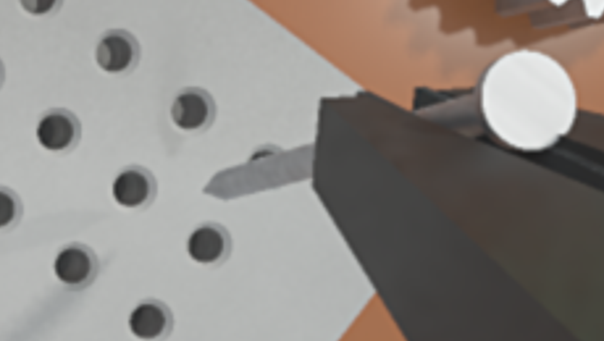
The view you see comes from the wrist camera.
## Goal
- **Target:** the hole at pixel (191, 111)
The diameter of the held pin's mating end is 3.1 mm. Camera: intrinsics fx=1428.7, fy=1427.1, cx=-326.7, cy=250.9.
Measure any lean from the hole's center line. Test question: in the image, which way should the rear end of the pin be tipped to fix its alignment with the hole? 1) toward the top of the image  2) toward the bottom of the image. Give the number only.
2
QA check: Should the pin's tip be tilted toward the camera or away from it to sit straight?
The tip should be tilted 4° away from the camera.
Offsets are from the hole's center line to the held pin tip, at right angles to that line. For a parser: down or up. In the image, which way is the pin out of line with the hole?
down
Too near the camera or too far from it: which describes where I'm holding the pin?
Too near the camera.
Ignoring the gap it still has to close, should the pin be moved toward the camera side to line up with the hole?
No
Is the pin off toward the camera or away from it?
toward
